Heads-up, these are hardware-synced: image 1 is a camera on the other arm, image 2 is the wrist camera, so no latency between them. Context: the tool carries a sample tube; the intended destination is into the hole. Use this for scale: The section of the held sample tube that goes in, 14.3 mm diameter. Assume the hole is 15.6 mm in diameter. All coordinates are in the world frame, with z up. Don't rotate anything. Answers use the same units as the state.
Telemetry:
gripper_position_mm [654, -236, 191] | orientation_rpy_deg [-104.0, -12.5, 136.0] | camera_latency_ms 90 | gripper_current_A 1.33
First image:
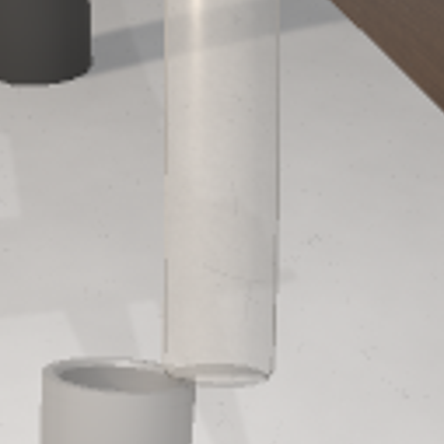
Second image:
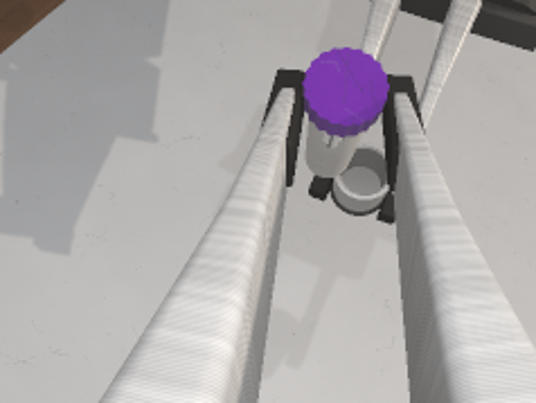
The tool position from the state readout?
[654, -236, 191]
